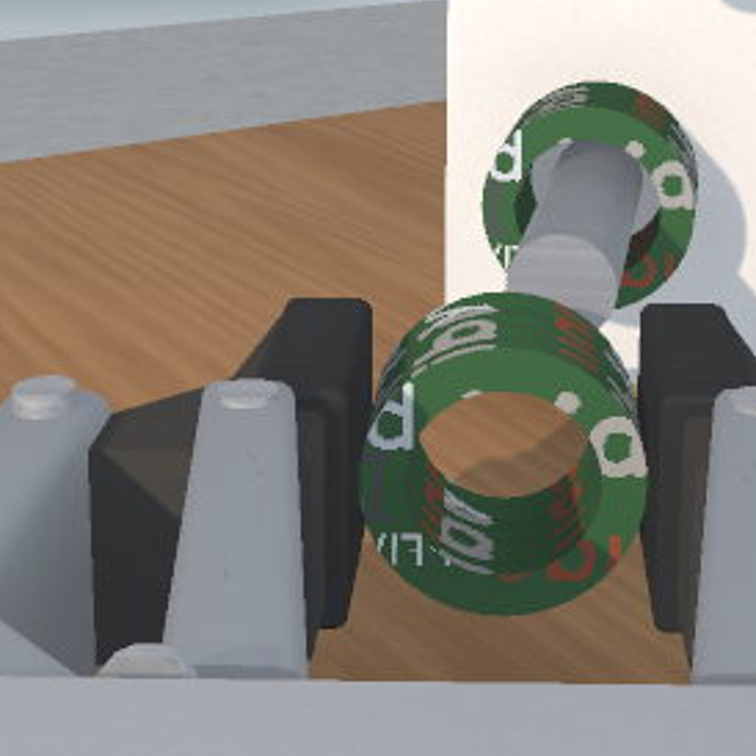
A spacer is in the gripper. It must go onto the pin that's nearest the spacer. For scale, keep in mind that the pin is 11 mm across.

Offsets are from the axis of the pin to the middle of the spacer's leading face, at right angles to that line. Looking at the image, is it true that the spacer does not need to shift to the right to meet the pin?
No

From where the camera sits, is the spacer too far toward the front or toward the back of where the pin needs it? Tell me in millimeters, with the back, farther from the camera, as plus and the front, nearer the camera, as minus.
+10.6 mm

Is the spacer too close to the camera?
No.

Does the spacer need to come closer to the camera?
Yes.

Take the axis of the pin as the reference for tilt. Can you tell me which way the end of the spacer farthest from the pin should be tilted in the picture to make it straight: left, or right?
Left

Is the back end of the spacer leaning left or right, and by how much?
Right, 7°

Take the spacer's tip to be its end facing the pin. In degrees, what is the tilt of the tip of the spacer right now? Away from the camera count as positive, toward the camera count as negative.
+3°

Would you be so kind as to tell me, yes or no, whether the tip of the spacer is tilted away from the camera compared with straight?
Yes

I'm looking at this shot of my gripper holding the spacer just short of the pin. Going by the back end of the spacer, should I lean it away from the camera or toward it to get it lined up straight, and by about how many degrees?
Away from the camera, 3°
